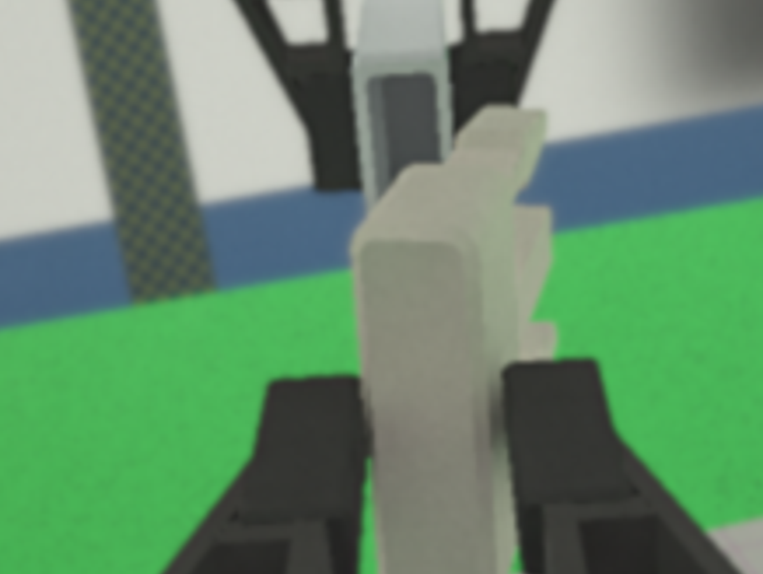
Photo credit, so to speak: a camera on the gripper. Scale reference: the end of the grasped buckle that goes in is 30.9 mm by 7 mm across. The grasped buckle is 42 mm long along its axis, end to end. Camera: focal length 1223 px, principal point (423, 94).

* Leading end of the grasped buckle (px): (519, 230)
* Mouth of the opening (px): (411, 204)
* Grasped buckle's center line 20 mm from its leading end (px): (482, 312)
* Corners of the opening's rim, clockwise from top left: (364, 75), (435, 71), (453, 322), (388, 326)
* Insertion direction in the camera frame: [-0.01, -0.39, 0.92]
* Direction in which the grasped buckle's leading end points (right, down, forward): [0.25, -0.28, 0.93]
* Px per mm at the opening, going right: 9.0
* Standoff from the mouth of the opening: 4.3 mm
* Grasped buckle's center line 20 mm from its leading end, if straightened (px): (536, 335)
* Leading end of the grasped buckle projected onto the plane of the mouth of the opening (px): (516, 211)
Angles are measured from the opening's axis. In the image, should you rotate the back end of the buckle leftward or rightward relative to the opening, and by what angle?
Rightward, 14°
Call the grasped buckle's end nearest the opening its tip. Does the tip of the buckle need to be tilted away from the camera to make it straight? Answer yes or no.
no
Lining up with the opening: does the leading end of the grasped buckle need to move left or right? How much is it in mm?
11.7 mm left
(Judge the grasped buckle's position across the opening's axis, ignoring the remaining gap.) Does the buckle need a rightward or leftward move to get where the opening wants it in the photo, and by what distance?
Leftward, 11.7 mm
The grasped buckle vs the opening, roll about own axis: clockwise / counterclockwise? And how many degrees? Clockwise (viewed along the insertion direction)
0°
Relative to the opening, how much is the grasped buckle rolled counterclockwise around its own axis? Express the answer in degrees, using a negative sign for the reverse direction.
0
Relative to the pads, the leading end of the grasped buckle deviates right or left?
Right
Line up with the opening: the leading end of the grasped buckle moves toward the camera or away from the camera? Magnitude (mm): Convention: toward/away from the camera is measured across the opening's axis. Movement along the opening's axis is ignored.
1.9 mm toward
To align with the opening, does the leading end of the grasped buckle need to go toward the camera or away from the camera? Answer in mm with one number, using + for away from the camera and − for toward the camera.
-1.9
